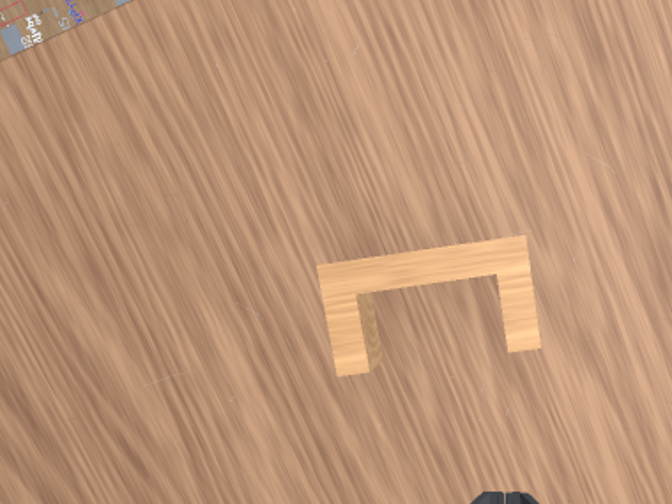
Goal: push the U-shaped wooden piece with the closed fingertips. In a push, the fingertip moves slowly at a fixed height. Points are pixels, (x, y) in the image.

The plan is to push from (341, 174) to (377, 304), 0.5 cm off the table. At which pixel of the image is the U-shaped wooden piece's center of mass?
(431, 289)

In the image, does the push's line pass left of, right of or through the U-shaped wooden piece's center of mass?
Left of it

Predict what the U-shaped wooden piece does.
It slides, and turns counterclockwise by about 25° (seen from above).
